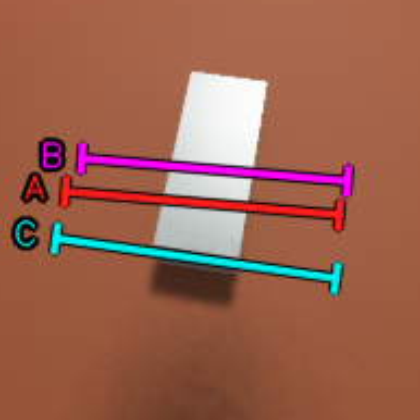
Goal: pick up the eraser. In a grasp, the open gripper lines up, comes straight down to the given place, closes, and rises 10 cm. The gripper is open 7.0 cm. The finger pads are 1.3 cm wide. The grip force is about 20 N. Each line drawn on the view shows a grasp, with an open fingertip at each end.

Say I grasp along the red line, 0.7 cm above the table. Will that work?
Yes
